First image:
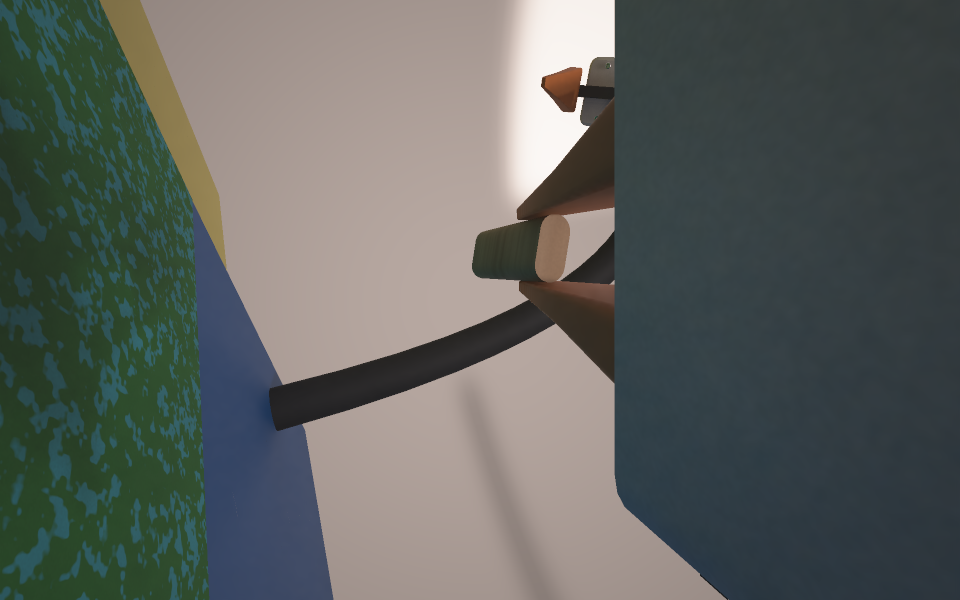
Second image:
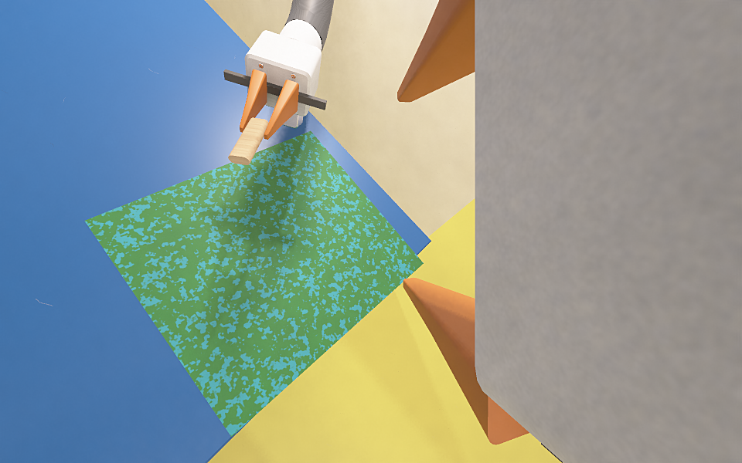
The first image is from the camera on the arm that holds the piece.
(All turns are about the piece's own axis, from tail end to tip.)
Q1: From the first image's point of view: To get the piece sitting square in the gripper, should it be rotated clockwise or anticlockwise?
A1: anticlockwise

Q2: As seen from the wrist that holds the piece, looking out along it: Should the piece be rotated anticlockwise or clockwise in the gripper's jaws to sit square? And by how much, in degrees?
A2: 12.6° anticlockwise

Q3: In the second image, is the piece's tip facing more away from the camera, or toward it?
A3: toward
